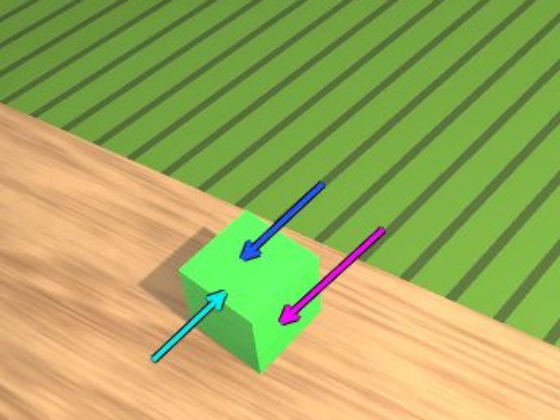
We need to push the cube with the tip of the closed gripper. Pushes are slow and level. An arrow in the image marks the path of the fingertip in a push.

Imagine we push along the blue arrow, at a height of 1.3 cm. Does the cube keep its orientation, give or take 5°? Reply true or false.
false
